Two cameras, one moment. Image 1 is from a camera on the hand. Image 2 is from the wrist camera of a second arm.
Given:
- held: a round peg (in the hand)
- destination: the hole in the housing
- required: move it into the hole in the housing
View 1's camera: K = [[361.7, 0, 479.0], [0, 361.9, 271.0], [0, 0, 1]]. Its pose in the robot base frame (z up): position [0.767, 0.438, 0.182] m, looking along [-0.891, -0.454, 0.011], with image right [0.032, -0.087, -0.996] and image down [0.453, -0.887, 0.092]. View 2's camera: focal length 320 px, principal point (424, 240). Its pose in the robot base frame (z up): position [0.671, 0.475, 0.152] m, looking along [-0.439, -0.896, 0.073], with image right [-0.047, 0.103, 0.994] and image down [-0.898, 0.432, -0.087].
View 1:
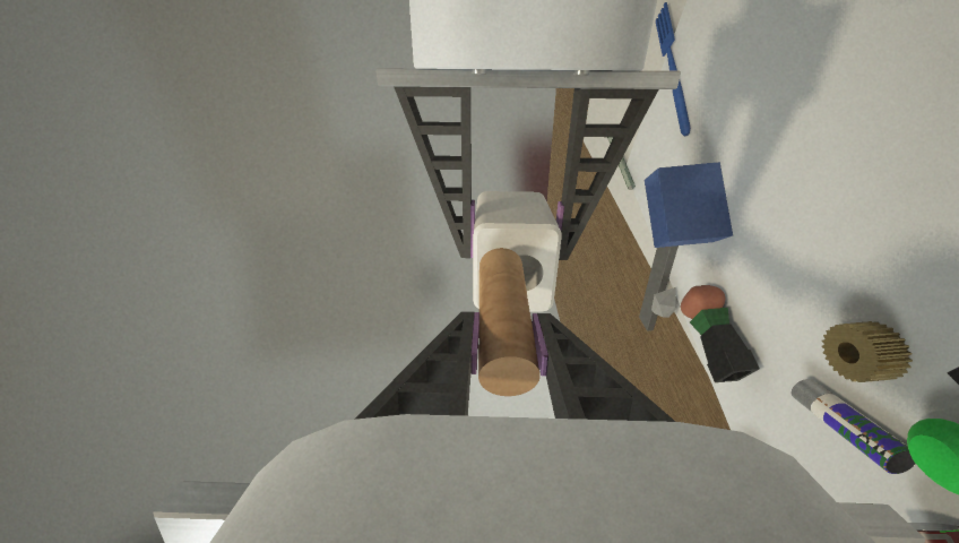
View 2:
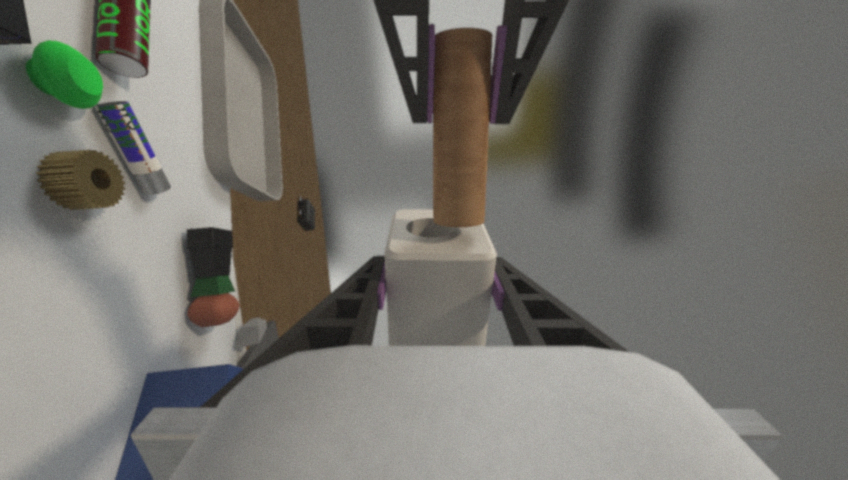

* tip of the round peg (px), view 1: (500, 266)
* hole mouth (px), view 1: (522, 273)
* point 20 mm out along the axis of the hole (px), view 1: (526, 296)
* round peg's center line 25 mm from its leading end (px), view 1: (503, 303)
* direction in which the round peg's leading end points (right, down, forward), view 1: [0.00, -0.58, 0.81]
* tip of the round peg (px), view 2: (458, 220)
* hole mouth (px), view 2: (429, 227)
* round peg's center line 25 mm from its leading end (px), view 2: (460, 150)
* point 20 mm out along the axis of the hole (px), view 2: (431, 177)
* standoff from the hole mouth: 5.3 mm
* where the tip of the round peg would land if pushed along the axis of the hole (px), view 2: (457, 233)
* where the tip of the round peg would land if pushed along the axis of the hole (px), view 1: (500, 260)

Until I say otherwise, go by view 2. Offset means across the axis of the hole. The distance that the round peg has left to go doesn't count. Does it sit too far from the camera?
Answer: No.

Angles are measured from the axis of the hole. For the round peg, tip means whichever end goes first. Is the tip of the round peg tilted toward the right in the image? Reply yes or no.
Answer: yes

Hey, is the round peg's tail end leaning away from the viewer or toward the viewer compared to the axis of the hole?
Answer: away

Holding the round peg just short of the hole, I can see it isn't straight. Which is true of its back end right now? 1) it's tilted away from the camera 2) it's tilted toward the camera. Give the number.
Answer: 1
